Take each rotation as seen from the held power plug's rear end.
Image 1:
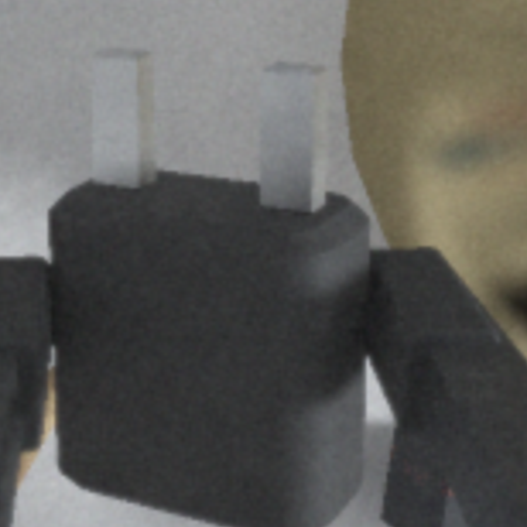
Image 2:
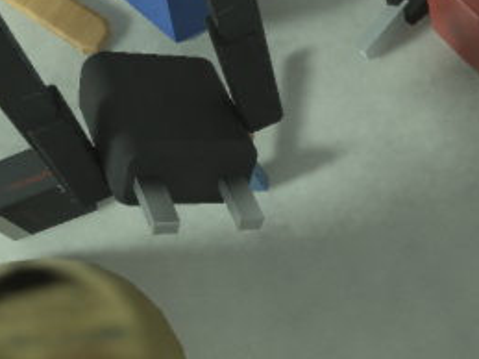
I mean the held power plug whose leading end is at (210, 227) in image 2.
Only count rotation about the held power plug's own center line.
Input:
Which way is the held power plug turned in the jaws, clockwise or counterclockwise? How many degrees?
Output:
30 deg counterclockwise
